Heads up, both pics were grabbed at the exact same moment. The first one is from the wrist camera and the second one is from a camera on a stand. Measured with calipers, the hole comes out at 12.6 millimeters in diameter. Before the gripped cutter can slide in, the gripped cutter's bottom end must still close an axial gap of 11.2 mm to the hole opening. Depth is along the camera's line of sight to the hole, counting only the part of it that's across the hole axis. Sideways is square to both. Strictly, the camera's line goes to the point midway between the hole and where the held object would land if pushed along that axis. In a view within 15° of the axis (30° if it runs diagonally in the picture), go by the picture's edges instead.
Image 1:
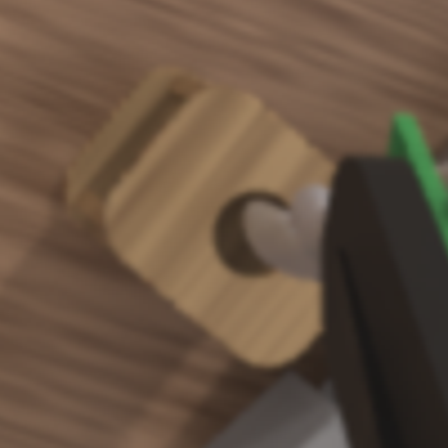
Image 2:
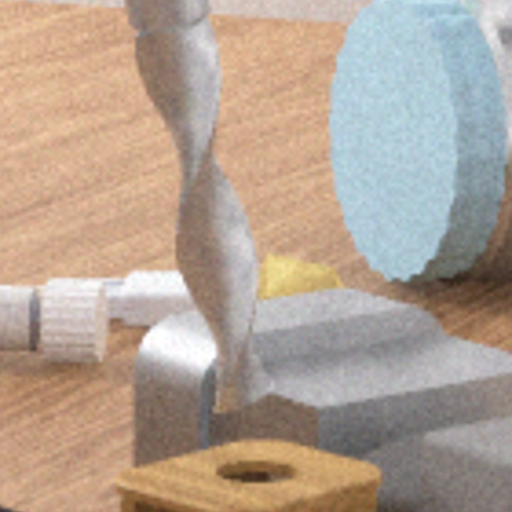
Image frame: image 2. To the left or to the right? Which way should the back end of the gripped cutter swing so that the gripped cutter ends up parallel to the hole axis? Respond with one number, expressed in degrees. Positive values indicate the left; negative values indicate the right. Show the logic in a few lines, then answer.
Leading end at (243, 399)
50 mm back along its center line: (180, 74)
If it were straight, that would be at (249, 61)
The difference has a component of 68.4 px to the left
At about 6.94 px/mm, that's 68.4 / 6.94 = 9.9 mm
Its back end leans asin(9.9 / 50) = 11° that way, so its leading end points to the right
Final answer: -11

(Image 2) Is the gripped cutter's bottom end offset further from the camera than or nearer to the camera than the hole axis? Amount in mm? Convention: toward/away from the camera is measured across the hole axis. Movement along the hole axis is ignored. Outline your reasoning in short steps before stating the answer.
Image 2: leading end at (243, 399), hole at (256, 471)
Image 1: leading end at (281, 234), hole at (256, 234)
Let g be the gap along the axis, d the offset away from image 2's camera, and s the offset to the right in image 2
s ≈ -2.1 mm
In image 2 it looks 10.8 mm out along the axis: 0.96 g + 0.27 d = 10.8
In image 1 it looks 2.8 mm out along the axis: 0.34 g + 0.77 d + 0.54 s = 2.8
Solving: g = 11.2 mm, d = 0.2 mm
Final answer: Further, 0.2 mm

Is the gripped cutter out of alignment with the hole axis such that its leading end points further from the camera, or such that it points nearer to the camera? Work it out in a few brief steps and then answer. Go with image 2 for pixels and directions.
If it were straight, the gripped cutter would be seen about 76° from end-on
It's seen about 70° from end-on
Its back end leans 76 - 70 = 6° nearer to the camera, so its leading end points further from the camera
Final answer: Further
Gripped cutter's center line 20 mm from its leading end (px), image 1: (313, 233)
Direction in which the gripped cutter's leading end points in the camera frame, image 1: [0.02, 0.15, 0.99]
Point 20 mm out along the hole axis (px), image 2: (259, 341)
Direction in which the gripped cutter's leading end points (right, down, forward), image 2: [0.20, 0.87, 0.45]
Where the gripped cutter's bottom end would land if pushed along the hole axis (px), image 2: (242, 471)
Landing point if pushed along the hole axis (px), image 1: (256, 219)
